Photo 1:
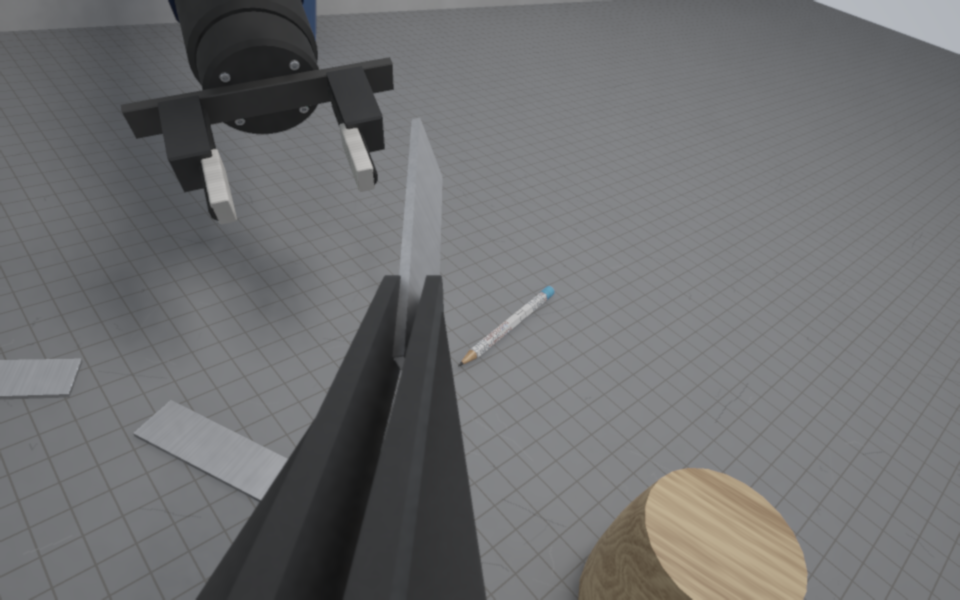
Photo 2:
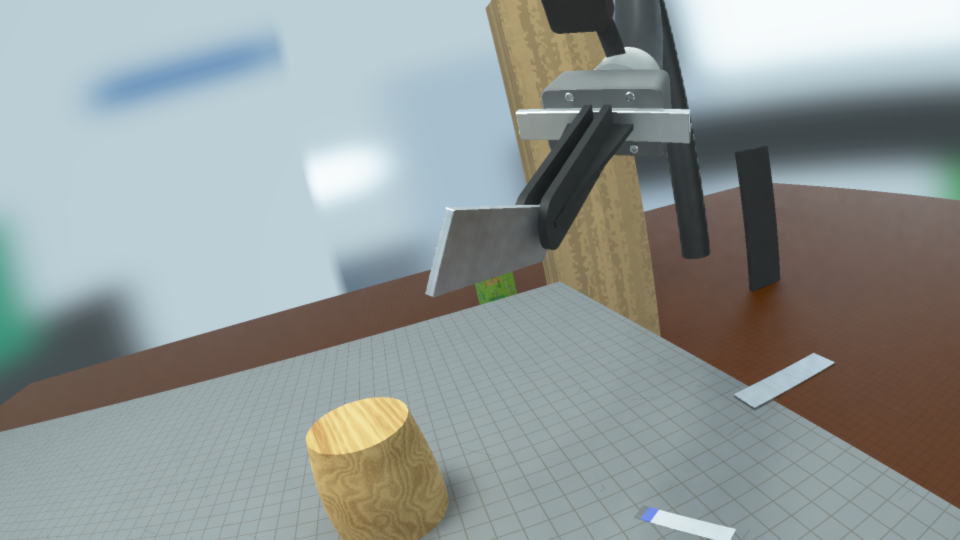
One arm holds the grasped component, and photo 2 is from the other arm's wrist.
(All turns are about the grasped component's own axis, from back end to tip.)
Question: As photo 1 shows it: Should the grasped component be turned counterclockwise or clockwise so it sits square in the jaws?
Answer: Clockwise

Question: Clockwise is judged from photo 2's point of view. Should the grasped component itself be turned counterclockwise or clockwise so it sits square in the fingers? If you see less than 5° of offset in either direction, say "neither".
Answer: Counterclockwise

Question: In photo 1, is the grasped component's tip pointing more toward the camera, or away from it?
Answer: Away

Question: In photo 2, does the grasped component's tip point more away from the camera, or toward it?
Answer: Toward
